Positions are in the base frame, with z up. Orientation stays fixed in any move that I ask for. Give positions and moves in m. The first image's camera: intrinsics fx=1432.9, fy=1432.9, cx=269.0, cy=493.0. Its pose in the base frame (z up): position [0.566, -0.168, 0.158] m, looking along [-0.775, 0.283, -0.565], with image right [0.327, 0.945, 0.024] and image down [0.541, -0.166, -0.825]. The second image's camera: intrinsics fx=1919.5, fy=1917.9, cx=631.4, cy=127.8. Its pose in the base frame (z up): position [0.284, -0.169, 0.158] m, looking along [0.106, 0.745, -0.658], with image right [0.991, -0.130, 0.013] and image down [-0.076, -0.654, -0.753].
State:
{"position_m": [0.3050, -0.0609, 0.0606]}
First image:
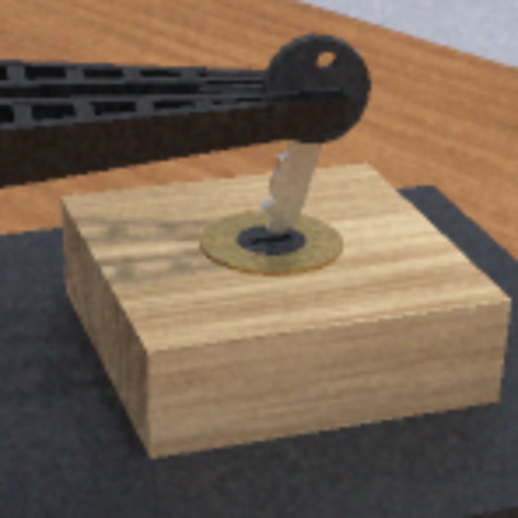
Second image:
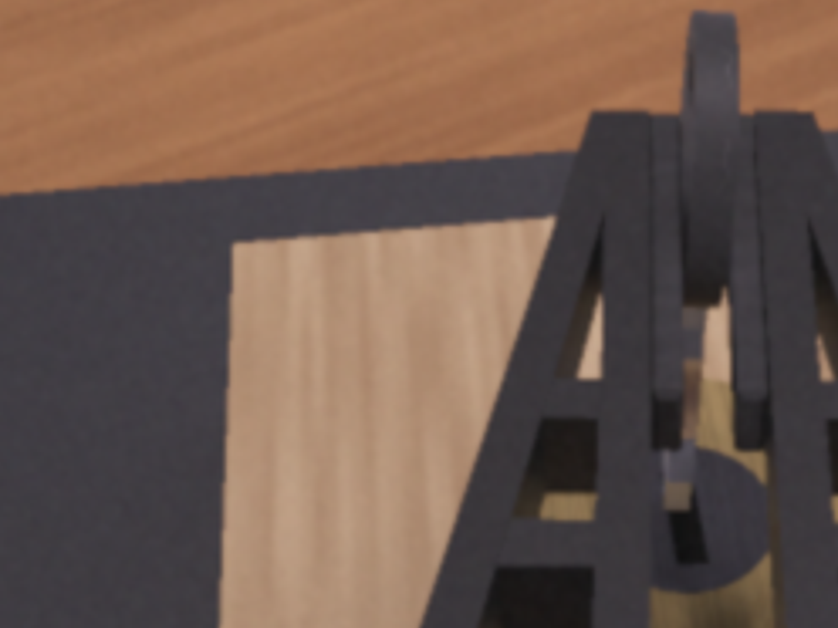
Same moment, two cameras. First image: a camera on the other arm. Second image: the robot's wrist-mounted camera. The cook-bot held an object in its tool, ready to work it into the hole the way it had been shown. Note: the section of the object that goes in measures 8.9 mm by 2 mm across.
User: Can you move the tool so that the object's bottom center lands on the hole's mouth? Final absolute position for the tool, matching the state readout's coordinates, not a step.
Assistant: [0.3057, -0.0614, 0.0588]
